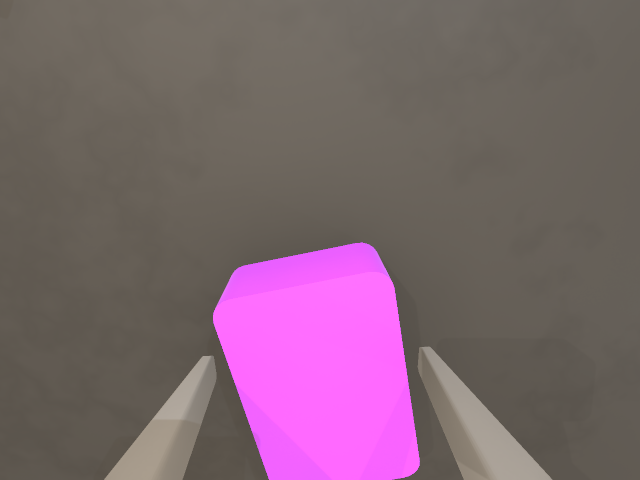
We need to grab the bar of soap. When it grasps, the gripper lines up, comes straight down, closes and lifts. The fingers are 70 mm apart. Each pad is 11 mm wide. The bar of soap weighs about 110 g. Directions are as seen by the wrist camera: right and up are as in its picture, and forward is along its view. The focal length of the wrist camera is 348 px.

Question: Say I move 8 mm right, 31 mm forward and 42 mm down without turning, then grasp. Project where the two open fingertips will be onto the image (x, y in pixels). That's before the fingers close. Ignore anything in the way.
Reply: [254, 436] and [416, 428]

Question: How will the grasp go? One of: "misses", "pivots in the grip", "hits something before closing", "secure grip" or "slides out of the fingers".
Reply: secure grip
